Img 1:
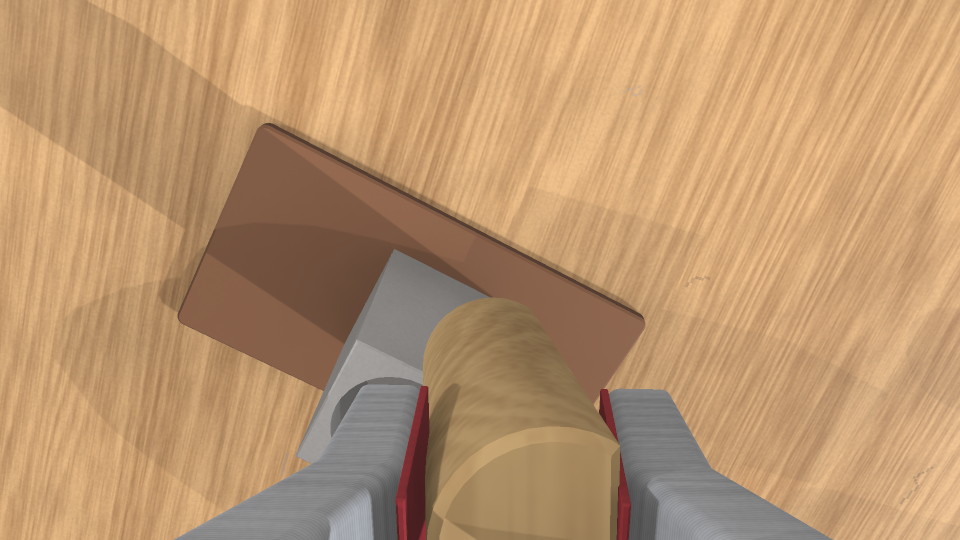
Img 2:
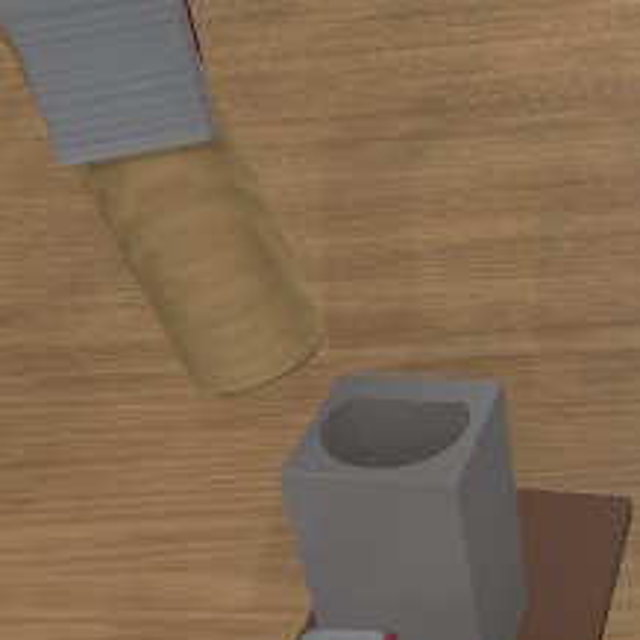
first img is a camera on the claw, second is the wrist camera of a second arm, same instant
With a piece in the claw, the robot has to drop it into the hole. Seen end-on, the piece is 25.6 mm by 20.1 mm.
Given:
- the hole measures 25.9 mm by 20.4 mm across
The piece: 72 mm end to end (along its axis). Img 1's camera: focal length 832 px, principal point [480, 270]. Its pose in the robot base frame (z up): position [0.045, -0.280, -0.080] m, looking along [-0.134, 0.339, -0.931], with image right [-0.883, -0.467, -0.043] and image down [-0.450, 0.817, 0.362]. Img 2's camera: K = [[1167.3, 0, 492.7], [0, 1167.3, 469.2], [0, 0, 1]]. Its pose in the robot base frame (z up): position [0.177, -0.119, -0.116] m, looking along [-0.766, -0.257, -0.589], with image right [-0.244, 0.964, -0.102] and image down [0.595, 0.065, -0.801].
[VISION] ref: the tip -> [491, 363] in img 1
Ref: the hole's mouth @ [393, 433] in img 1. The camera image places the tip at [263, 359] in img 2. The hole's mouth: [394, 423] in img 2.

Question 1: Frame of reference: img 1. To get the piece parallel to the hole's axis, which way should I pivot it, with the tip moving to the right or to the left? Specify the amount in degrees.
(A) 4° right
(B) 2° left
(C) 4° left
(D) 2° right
A

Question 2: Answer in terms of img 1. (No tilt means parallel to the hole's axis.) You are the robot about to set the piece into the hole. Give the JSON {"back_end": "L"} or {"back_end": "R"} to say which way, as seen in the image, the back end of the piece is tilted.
{"back_end": "R"}

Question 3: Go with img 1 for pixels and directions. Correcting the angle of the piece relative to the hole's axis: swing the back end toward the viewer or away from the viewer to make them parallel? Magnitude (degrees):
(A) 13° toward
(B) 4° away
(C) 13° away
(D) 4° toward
C

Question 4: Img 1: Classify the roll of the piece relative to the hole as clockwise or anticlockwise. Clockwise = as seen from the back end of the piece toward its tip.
anticlockwise

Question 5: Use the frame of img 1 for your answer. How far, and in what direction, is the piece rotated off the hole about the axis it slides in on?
28 degrees counterclockwise

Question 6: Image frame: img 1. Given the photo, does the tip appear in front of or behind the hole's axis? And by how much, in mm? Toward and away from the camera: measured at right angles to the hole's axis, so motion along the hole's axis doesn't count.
22.8 mm in front

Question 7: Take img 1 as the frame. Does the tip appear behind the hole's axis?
no
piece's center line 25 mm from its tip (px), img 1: [504, 405]
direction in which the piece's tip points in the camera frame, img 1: [-0.07, -0.16, 0.98]
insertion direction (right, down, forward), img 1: [0.04, -0.36, 0.93]
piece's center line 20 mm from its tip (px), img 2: [212, 261]
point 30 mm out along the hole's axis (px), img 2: [365, 265]
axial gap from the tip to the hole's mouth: 6.3 mm
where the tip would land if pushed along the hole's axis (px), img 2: [270, 389]
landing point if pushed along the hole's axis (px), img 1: [492, 348]
